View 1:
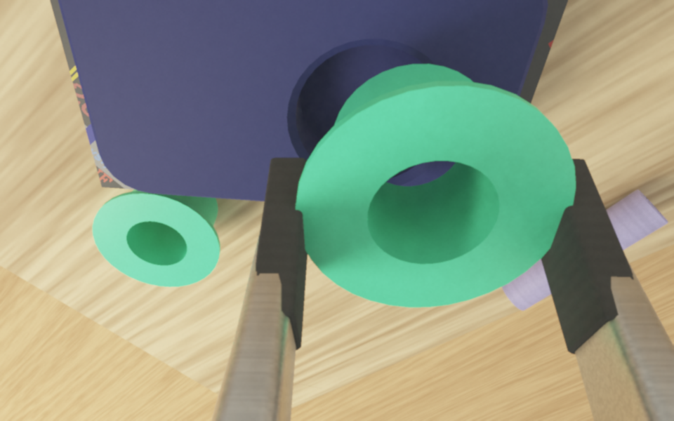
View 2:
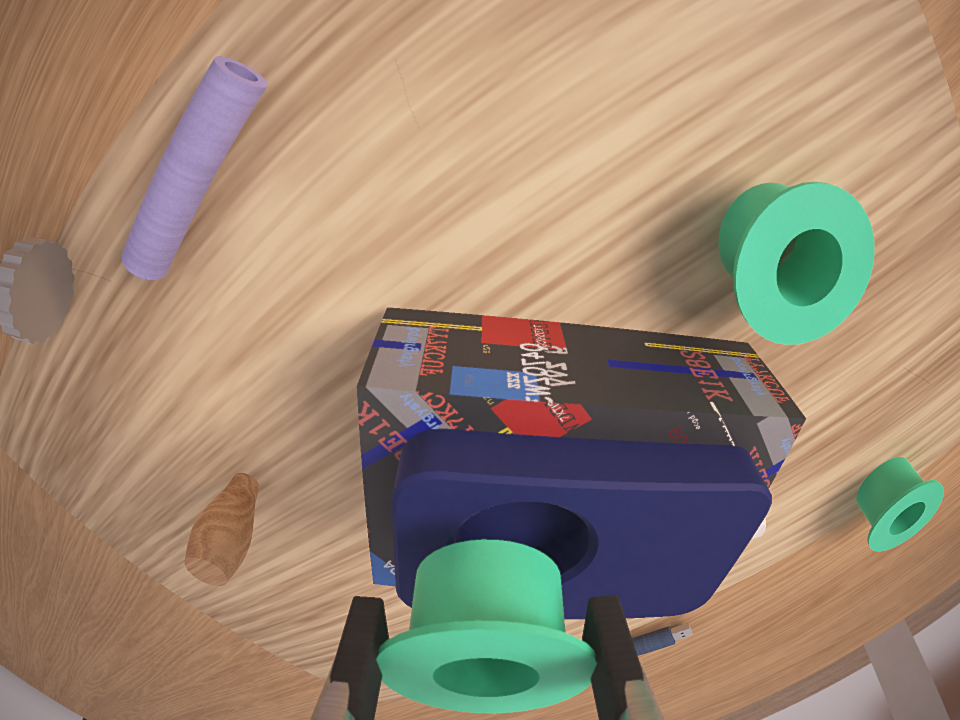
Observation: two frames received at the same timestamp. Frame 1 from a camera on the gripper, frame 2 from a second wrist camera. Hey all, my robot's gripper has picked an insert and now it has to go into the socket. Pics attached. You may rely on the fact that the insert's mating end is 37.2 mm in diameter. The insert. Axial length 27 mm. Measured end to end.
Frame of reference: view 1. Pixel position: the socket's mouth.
[370, 123]
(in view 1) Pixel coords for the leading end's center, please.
[412, 143]
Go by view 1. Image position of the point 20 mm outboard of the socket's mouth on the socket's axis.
[374, 166]
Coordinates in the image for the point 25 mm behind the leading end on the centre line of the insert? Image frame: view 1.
[430, 208]
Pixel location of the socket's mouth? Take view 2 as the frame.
[522, 552]
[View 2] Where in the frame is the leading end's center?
[488, 583]
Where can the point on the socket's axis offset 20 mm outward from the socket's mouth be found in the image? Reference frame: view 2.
[526, 615]
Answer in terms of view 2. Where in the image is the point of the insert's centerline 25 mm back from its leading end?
[486, 670]
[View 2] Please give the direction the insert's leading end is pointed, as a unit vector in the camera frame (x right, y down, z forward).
[0.03, -0.52, 0.85]
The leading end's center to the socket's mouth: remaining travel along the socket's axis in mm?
10.2 mm
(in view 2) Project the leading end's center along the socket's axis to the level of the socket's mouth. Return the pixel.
[488, 552]
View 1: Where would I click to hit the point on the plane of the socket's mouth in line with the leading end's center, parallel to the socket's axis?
[407, 123]
